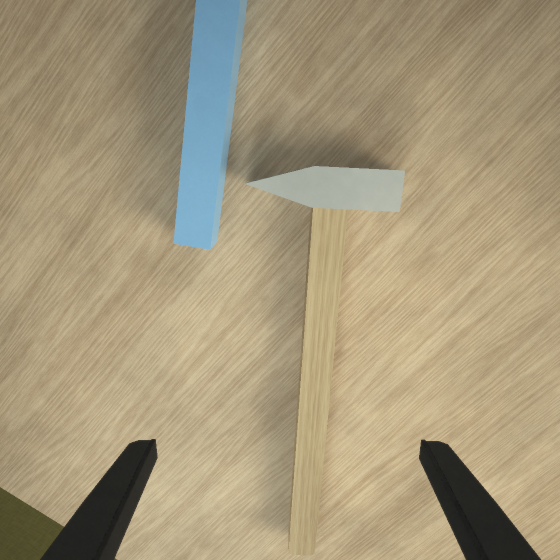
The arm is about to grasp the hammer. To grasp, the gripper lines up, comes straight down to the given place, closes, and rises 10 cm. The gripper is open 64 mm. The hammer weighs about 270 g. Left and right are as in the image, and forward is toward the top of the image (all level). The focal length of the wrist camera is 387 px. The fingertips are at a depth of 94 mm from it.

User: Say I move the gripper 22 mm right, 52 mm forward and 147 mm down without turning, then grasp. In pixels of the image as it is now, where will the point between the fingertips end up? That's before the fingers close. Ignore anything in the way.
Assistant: [323, 192]

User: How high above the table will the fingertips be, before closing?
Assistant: 2 mm

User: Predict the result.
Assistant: A finger hits the hammer on the way in.

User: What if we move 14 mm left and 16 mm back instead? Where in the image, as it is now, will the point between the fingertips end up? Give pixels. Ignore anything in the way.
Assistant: [232, 499]

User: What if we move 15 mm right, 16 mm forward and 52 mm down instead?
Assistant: [326, 311]

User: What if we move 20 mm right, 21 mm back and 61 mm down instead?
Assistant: [335, 388]

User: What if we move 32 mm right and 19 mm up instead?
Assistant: [452, 515]

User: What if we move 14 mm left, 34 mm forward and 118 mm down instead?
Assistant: [258, 231]

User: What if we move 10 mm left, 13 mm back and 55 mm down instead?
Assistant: [259, 376]

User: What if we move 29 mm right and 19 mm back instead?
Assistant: [400, 509]
